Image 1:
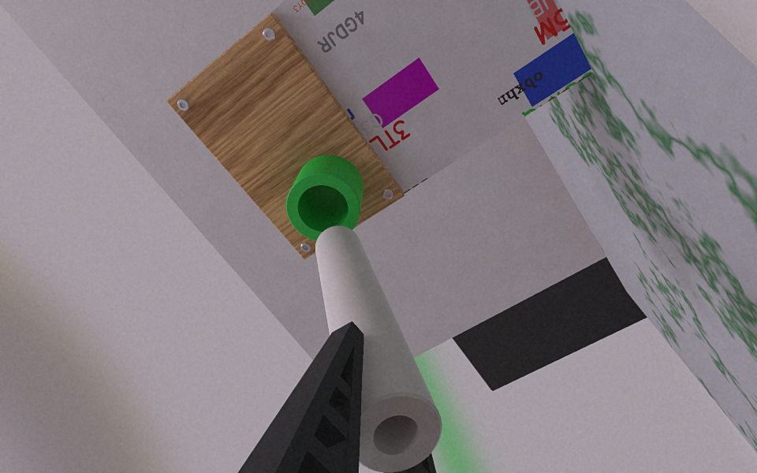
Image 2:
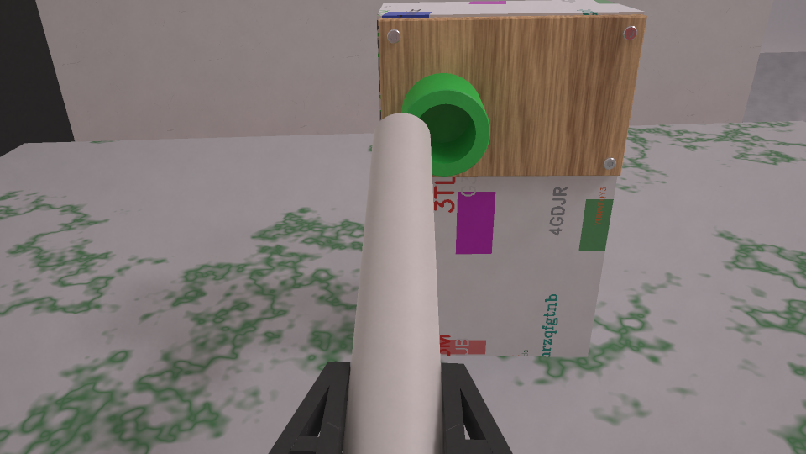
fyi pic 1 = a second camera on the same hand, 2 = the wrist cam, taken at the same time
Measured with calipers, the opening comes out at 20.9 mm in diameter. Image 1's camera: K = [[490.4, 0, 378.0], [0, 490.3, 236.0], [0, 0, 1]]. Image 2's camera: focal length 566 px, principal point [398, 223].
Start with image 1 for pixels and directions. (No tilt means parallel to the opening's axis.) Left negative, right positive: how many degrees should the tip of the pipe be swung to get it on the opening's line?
9°
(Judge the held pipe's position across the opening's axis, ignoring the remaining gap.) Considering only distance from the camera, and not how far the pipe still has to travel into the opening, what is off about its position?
It is too far from the camera
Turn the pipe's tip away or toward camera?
toward
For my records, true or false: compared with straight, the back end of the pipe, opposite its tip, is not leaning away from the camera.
True
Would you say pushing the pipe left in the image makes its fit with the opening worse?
No
